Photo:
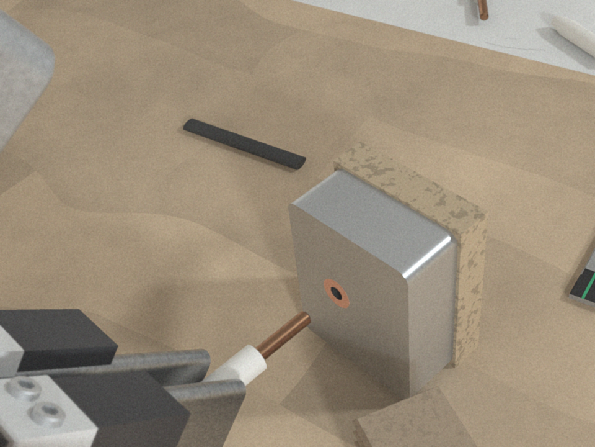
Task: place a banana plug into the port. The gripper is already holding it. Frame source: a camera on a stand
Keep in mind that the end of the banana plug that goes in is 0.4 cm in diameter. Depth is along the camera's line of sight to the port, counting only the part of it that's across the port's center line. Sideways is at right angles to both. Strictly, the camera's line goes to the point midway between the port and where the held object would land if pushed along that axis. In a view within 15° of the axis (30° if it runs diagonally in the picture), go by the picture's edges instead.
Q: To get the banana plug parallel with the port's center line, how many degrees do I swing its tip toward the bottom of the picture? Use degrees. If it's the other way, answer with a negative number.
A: 0

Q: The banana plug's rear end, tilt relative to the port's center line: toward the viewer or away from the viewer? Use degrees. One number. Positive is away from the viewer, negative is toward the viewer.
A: 0

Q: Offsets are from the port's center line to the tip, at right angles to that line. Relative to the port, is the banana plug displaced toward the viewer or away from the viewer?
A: Toward the viewer

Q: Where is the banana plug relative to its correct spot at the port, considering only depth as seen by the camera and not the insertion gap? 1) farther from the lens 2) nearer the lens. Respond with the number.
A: 2
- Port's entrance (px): [336, 293]
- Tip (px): [307, 315]
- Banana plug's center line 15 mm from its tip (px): [265, 350]
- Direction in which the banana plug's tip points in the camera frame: [0.72, -0.53, 0.45]
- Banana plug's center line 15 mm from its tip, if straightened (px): [265, 350]
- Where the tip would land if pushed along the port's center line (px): [352, 279]
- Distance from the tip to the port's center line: 13.4 mm
